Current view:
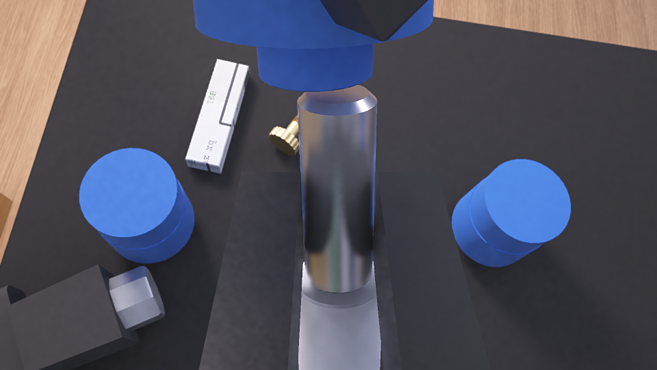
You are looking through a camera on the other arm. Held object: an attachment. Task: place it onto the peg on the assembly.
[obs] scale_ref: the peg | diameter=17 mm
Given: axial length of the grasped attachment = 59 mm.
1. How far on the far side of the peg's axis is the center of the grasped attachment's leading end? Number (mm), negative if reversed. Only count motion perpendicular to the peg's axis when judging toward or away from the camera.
-0.1

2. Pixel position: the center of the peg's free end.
(337, 92)

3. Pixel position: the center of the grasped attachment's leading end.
(315, 73)

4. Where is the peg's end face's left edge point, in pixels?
(305, 93)

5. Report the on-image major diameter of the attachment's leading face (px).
113 px

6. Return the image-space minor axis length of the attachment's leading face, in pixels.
35 px

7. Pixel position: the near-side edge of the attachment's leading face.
(315, 92)

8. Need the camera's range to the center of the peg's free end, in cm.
11.7 cm

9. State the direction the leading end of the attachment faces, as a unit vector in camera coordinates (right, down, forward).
[0.02, 0.87, 0.49]

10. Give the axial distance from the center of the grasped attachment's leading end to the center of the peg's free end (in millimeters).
4.3 mm

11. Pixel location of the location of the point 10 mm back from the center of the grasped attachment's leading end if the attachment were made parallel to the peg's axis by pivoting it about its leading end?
(314, 24)

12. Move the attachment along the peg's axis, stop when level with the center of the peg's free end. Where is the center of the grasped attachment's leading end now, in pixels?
(316, 93)
